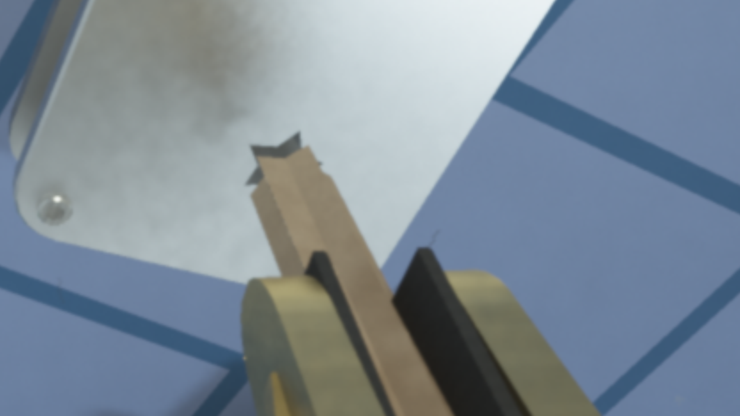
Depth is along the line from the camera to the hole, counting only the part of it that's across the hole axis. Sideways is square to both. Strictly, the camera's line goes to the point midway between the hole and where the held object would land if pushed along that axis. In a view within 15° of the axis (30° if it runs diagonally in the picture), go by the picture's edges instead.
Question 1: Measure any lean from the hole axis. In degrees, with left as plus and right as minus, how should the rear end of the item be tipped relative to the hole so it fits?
-3°

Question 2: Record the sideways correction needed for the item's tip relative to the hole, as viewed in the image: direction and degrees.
Left, 3°

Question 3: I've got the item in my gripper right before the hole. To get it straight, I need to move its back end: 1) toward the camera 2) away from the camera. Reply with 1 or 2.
1

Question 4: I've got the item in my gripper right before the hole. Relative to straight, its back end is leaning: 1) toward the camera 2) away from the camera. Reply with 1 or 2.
2

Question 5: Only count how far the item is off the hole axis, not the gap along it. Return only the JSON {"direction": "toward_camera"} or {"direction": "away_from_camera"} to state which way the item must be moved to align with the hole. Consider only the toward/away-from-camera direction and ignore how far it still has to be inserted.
{"direction": "away_from_camera"}
